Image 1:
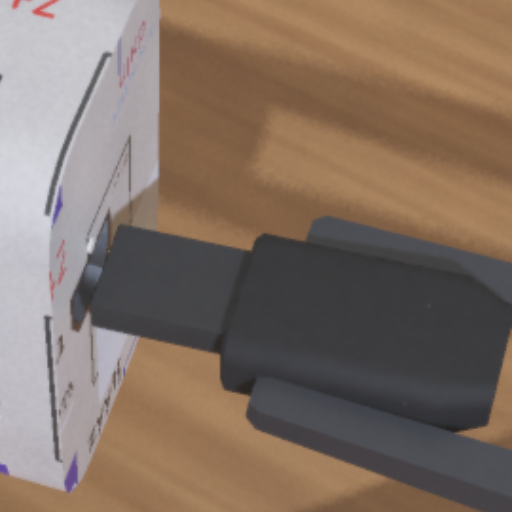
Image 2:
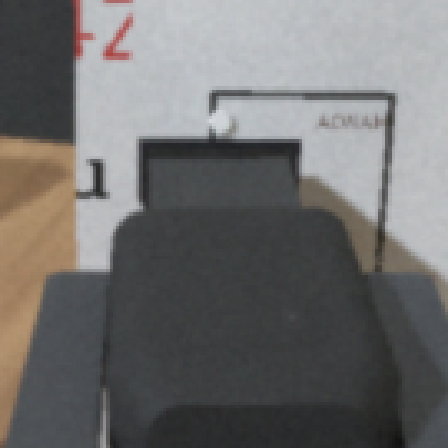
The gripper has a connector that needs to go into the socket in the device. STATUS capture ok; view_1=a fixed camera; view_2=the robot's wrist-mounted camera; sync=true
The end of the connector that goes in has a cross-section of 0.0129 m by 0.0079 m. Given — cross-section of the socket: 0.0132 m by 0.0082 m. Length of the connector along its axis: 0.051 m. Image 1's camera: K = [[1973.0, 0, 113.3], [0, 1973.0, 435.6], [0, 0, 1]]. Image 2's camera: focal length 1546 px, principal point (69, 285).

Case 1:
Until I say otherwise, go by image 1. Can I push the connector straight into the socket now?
Not yet. Swing the connector's tail end 3° down in the image, pivoting on its tip. Then guide it straight in.
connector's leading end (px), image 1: (105, 281)
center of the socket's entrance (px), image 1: (91, 277)
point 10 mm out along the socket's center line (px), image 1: (165, 297)
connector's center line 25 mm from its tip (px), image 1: (297, 322)
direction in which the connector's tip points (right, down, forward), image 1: [-0.96, -0.22, 0.20]
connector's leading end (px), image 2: (218, 197)
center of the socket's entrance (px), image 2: (218, 189)
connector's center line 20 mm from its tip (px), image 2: (230, 278)
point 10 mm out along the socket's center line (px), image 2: (220, 230)
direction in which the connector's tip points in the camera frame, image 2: [0.04, -0.39, 0.92]
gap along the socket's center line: 2.0 mm
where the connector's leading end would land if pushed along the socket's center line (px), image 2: (217, 190)
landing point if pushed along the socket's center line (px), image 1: (91, 277)
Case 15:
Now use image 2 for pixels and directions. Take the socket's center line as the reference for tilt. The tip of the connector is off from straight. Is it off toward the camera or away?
away
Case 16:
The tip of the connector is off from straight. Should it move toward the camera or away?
toward
